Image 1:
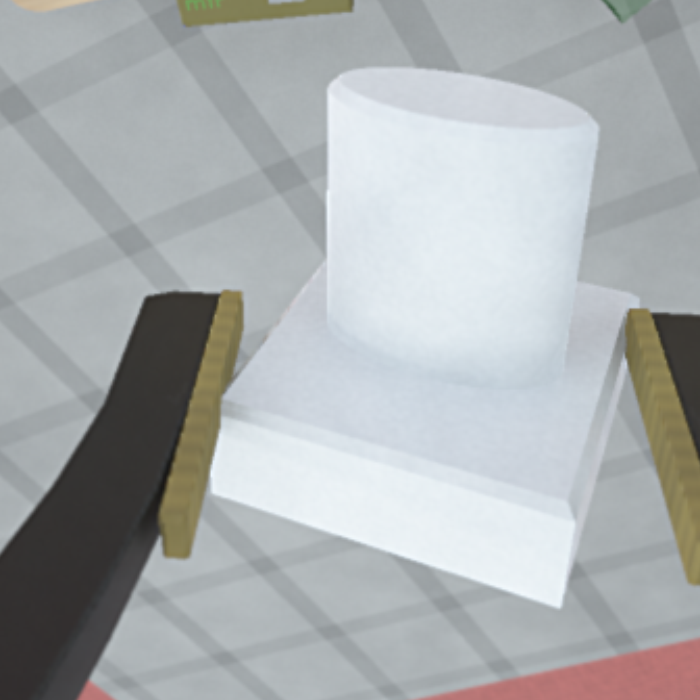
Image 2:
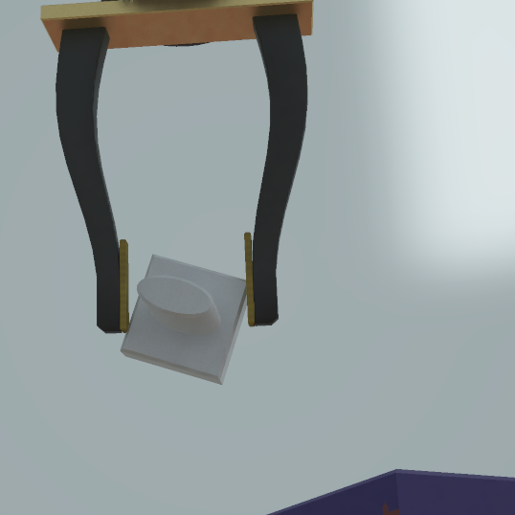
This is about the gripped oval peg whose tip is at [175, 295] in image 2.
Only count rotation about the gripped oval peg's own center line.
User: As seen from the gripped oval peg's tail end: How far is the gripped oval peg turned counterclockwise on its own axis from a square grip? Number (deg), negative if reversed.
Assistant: 19

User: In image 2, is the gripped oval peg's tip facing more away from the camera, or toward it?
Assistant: Toward

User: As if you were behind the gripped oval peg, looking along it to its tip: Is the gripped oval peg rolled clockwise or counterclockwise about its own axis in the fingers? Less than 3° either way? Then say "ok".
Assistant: Counterclockwise

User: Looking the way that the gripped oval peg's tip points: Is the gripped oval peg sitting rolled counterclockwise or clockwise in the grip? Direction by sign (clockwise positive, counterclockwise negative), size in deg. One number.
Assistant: -19
